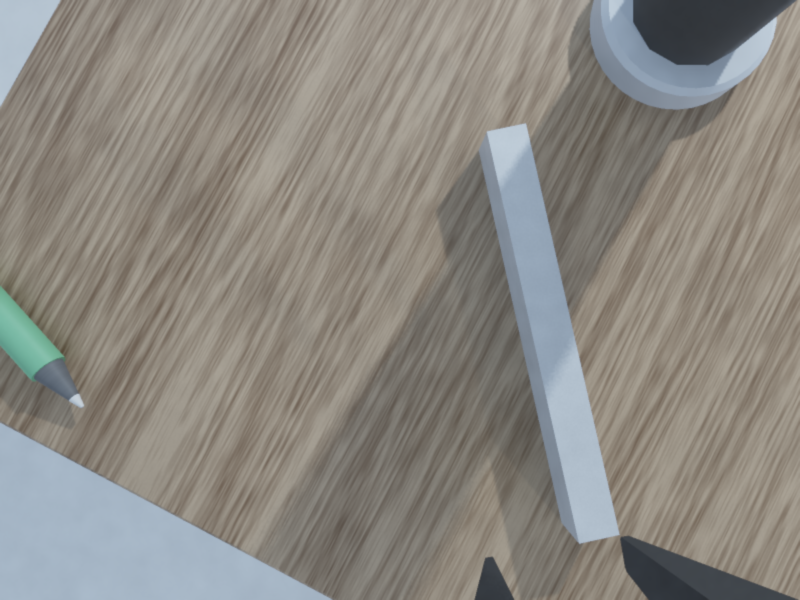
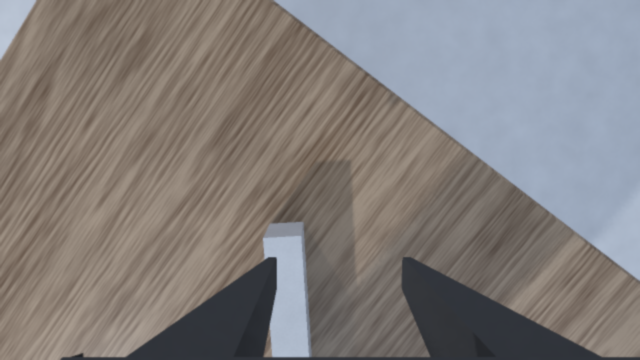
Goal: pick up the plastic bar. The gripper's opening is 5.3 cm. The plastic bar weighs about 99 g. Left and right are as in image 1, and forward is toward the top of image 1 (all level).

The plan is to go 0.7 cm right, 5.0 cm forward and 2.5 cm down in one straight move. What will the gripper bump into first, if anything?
Nothing
